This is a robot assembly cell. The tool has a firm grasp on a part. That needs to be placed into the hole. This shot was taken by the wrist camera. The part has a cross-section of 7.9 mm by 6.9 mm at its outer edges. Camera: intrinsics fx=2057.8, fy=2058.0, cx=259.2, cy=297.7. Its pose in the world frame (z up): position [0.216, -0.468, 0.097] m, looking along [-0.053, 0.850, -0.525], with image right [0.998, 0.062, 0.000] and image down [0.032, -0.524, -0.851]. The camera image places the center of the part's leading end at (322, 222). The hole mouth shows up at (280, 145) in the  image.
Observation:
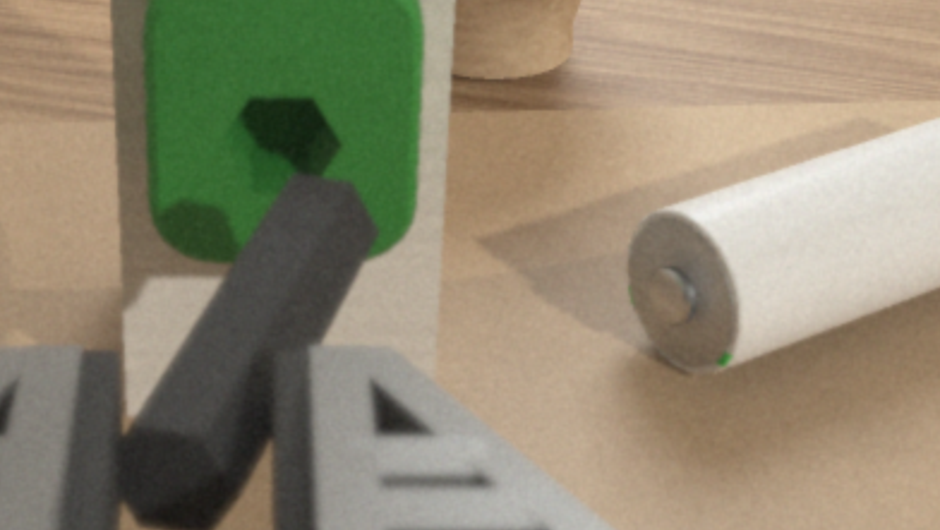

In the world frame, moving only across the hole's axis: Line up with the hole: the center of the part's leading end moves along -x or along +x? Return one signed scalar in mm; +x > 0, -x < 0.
-3
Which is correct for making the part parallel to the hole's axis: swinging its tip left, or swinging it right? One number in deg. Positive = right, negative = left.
-17
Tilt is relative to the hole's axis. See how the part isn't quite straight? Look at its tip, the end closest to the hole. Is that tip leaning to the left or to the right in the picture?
Right
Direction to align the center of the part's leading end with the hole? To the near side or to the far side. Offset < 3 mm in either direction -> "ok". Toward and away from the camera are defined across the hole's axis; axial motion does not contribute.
ok
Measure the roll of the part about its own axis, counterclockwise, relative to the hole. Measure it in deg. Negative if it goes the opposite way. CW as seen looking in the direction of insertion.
0
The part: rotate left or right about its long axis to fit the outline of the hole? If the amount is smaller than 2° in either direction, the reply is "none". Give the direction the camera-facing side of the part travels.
none
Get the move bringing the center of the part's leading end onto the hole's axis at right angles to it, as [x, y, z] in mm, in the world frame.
[-2.6, -0.2, 0.2]
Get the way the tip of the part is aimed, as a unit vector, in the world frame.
[0.23, 0.97, -0.01]
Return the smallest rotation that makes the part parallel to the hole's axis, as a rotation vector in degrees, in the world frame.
[1, 0, 17]
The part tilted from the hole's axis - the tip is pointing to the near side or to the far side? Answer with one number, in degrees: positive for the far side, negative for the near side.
1
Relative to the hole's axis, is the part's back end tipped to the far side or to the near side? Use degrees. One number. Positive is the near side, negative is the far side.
1
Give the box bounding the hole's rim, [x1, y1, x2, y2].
[222, 96, 339, 192]
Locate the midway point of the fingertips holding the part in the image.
(197, 409)
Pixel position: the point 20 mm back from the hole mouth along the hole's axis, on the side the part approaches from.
(283, 293)
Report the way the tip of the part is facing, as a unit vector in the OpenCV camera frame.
[0.29, -0.49, 0.82]
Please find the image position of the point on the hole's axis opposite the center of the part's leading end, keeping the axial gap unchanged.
(282, 219)
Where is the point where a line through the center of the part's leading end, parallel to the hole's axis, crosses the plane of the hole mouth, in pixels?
(318, 147)
